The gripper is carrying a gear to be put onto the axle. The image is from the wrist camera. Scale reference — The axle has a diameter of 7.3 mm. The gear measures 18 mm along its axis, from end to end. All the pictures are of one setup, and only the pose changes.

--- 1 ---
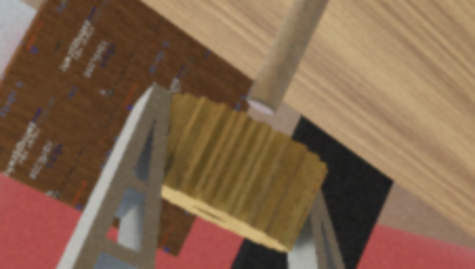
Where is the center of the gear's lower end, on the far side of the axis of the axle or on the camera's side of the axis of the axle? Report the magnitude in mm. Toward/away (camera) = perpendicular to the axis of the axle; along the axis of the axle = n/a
0 mm
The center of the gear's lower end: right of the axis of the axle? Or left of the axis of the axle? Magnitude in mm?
0 mm
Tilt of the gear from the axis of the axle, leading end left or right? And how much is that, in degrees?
0.0°
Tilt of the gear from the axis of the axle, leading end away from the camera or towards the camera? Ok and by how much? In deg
0.0°

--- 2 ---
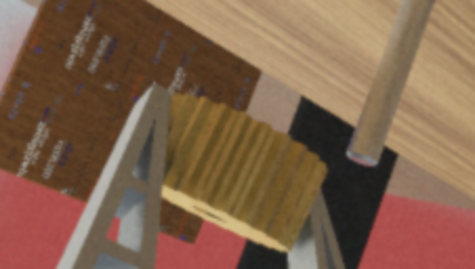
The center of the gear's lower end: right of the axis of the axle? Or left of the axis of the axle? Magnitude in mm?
left, 25 mm
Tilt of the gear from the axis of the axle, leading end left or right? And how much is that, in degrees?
right, 3.9°
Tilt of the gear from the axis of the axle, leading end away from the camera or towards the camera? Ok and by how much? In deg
away, 2.1°

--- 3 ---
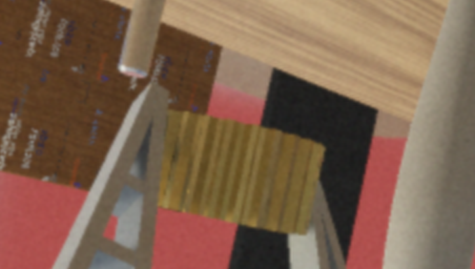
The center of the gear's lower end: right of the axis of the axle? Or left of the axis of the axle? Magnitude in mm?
right, 26 mm
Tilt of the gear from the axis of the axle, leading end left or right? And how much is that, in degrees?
left, 1.0°
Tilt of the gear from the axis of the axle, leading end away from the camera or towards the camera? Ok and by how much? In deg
towards, 2.1°
